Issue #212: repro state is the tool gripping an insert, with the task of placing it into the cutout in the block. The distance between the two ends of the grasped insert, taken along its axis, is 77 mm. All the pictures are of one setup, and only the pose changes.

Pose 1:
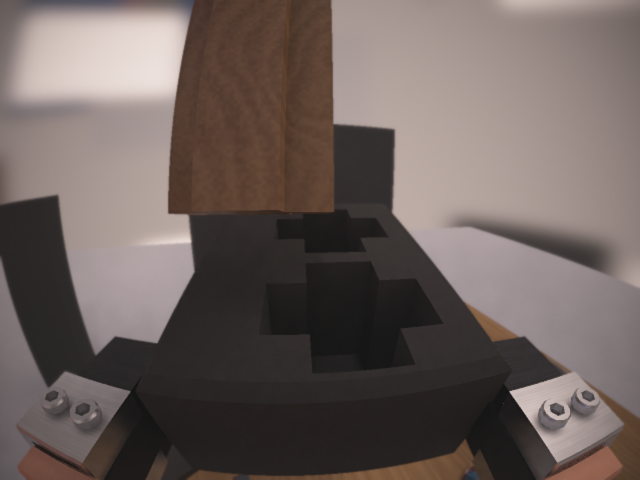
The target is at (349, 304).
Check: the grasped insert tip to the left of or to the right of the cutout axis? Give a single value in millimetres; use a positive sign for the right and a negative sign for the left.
-17.5

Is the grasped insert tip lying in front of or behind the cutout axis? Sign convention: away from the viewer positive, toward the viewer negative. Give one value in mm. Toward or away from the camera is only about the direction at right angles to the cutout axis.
10.0

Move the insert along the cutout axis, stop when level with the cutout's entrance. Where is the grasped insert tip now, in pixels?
(259, 277)

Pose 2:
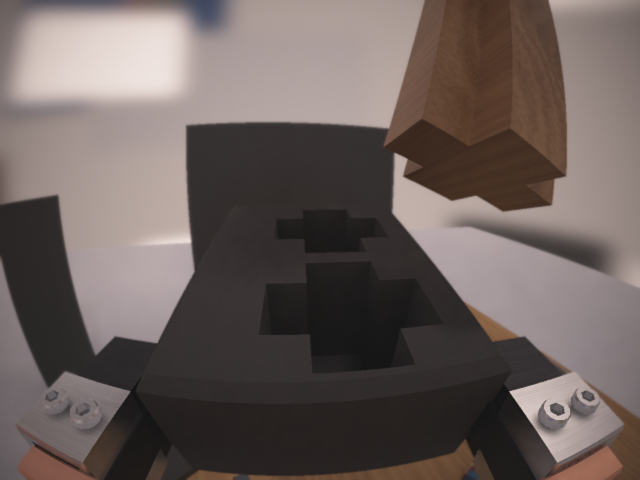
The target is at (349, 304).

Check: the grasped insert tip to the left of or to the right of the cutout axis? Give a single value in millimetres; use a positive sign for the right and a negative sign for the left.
18.3

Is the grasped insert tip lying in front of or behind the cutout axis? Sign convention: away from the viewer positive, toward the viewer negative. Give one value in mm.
7.9

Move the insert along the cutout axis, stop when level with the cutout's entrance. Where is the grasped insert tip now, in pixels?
(447, 297)

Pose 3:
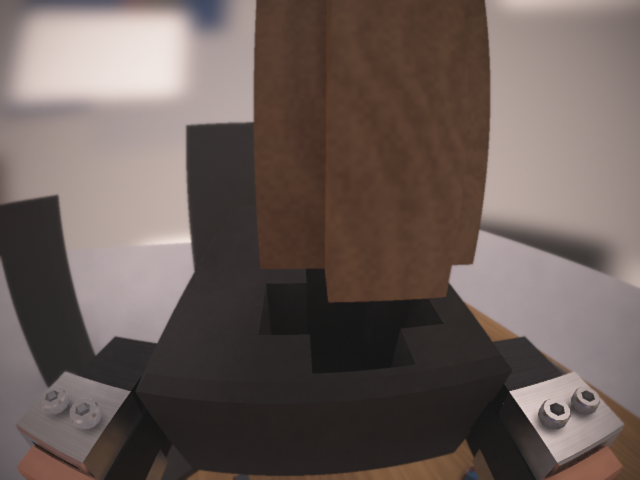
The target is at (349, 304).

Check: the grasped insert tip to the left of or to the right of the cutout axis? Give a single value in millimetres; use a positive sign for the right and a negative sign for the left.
1.9

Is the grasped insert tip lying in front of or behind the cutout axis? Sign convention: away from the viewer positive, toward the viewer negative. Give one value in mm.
-3.8

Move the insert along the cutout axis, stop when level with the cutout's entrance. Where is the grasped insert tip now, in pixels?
(358, 318)

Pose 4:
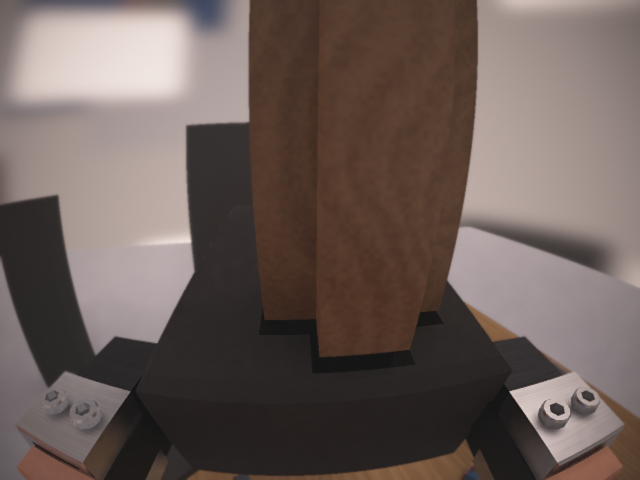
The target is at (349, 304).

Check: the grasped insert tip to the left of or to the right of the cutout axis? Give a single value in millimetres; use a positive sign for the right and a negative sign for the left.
0.0

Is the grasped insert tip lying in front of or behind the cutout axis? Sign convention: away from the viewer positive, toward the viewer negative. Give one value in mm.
0.0

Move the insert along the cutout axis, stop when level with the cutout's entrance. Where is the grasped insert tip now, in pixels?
(349, 304)

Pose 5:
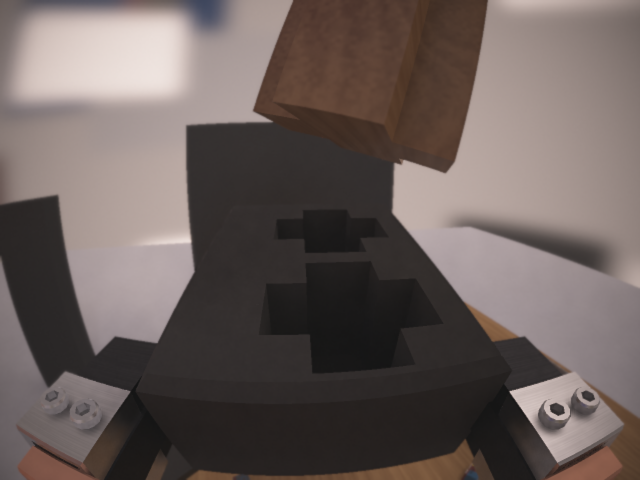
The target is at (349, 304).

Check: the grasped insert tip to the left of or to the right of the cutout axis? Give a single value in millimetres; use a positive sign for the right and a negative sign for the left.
-0.7

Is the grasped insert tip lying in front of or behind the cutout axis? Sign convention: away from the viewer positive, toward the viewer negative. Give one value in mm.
1.9

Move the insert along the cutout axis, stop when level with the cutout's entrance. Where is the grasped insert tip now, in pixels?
(346, 297)

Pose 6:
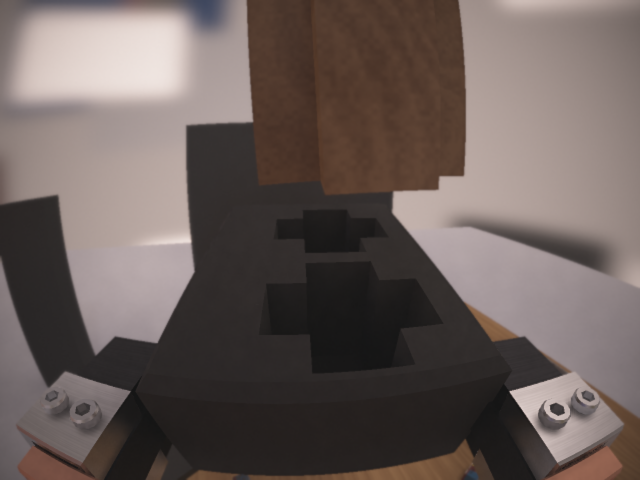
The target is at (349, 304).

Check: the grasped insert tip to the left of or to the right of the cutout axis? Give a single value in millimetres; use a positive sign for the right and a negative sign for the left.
0.2

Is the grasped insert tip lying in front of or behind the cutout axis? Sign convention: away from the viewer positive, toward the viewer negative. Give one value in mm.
2.1

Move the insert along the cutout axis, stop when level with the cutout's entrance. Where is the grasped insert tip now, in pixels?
(351, 297)

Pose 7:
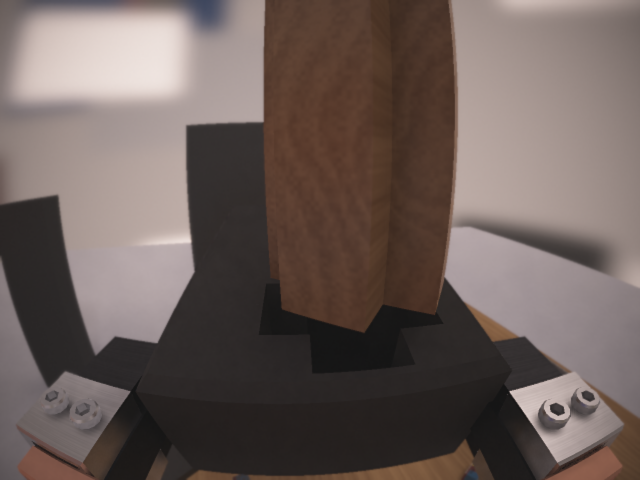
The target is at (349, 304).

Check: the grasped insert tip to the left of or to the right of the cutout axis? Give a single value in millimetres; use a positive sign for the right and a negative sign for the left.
1.3

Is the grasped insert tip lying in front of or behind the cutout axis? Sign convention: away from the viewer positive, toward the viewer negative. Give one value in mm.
1.5

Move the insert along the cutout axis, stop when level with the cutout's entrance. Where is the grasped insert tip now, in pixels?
(356, 300)

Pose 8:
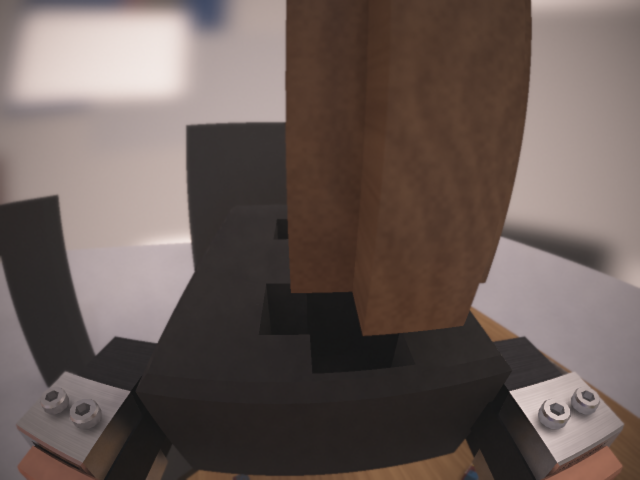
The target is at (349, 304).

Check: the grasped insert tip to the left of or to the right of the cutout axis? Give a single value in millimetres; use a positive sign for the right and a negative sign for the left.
5.6

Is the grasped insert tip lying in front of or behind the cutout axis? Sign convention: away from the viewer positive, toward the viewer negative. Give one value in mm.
-2.7

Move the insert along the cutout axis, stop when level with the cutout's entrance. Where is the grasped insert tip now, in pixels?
(379, 316)
